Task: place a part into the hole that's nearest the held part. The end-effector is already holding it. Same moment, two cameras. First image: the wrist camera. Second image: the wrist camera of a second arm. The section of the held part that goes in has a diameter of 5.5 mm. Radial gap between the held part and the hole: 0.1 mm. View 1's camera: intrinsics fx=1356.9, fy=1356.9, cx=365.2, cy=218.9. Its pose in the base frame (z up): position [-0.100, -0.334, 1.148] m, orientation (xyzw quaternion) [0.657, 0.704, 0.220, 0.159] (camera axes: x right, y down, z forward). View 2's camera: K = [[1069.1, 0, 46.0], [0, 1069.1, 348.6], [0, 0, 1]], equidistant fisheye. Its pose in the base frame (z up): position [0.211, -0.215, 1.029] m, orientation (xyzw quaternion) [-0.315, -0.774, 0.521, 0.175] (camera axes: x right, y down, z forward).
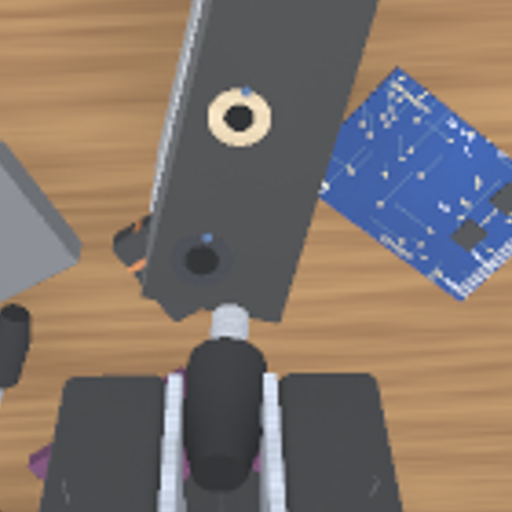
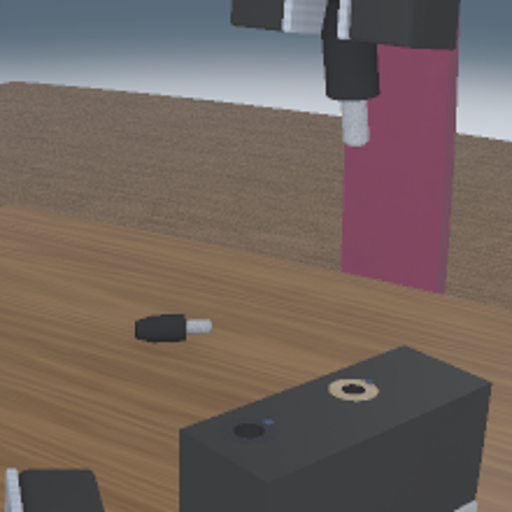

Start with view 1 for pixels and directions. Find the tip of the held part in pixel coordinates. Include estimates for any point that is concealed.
(230, 314)
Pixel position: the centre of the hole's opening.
(239, 118)
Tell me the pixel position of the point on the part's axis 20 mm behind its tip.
(223, 411)
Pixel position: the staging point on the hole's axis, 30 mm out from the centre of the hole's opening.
(236, 199)
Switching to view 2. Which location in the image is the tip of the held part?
(356, 143)
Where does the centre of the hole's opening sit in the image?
(353, 389)
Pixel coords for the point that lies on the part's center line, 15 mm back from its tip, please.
(351, 75)
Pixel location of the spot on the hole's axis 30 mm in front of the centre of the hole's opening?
(360, 268)
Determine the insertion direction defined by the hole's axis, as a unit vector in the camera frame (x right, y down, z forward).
[0.06, 0.92, 0.40]
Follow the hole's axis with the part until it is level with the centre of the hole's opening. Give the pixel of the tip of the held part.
(344, 394)
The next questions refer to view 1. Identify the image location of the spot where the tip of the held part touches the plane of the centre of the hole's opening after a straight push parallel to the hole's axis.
(237, 133)
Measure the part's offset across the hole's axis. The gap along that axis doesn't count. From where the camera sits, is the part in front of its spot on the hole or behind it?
behind
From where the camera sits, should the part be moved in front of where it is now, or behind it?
in front
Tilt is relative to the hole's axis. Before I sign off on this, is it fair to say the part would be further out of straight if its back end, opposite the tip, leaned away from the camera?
Yes
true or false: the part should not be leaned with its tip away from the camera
false
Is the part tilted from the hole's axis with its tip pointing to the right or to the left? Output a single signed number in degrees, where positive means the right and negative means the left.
1.3
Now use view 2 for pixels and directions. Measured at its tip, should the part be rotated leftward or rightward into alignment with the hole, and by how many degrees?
Leftward, 4.7°
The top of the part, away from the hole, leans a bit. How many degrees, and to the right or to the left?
4.7° to the left
